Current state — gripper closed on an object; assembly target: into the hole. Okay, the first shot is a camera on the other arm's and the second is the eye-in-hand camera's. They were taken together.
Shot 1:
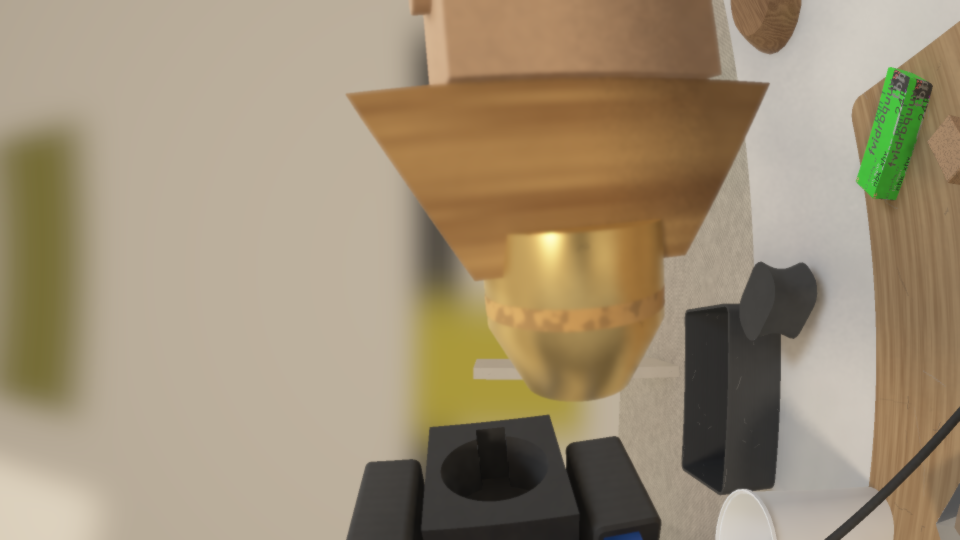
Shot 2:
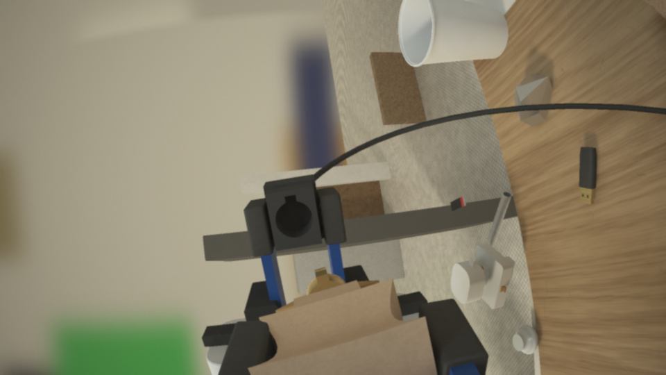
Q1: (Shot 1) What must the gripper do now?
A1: Tilt the object's back end 5.3° to the near side, pivoting on its tip. Turn it 6.9° clockwise, as seen from its back end. Move the object 9.1 mm left and 19.3 mm to the far side. Then push it straight in.
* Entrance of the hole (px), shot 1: (494, 466)
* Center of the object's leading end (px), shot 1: (578, 379)
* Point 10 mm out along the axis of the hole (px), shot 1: (487, 404)
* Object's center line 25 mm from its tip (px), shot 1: (556, 61)
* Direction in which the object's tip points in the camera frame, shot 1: [0.09, 0.98, 0.19]
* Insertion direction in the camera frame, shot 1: [0.10, 0.96, 0.28]
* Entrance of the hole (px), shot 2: (294, 219)
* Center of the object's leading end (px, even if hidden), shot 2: (326, 288)
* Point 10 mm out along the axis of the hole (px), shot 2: (294, 226)
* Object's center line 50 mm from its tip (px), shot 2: (346, 364)
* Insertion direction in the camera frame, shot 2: [-0.11, -0.16, 0.98]
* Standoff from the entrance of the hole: 23.2 mm
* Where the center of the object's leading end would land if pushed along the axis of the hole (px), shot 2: (321, 263)
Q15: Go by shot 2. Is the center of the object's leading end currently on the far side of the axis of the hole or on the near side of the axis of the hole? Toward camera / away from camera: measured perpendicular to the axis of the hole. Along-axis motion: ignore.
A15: Far side
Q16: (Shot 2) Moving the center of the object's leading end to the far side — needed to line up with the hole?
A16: No
